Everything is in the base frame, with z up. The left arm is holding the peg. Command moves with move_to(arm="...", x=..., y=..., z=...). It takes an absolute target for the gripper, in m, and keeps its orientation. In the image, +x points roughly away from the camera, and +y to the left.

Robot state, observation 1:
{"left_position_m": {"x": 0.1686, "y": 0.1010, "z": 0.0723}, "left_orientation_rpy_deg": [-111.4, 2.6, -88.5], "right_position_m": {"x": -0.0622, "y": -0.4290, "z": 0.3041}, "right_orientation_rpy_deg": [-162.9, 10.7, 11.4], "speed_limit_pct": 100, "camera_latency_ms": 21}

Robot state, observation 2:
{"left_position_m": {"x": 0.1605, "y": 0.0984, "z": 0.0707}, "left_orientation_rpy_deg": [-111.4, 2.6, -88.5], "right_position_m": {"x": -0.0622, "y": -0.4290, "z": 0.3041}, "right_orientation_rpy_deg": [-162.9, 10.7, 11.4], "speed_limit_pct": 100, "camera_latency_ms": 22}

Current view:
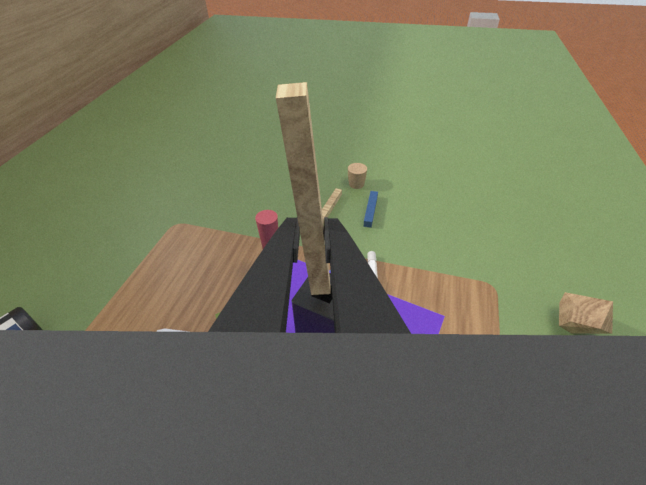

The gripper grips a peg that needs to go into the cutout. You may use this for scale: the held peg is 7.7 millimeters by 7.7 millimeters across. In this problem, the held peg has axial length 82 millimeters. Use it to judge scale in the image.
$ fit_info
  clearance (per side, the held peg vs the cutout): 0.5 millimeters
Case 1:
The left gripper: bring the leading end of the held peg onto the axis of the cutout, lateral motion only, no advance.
move_to(arm="left", x=0.1632, y=0.0968, z=0.0707)

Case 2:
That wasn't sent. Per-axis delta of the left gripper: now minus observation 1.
{"x": -0.0081, "y": -0.0026, "z": -0.0016}

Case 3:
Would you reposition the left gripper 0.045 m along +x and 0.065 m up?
move_to(arm="left", x=0.2055, y=0.0984, z=0.1357)
